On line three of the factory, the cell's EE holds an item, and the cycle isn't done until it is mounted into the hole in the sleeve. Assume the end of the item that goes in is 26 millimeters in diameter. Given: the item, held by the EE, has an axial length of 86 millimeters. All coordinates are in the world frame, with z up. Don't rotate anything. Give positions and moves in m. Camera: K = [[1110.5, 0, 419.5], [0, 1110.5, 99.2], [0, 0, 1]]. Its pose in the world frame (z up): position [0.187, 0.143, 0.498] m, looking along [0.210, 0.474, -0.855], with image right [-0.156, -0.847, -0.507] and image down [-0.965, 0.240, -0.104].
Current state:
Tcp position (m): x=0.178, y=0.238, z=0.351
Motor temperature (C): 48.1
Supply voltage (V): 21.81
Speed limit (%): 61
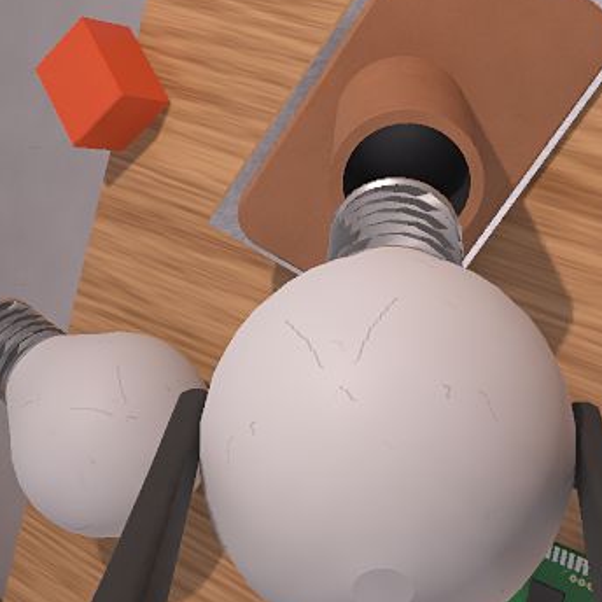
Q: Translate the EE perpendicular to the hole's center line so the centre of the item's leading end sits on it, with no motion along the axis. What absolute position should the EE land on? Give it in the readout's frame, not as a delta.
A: x=0.180, y=0.235, z=0.351
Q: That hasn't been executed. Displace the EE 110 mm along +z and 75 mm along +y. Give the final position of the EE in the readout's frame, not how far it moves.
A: x=0.178, y=0.313, z=0.461
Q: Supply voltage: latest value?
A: 21.81 V
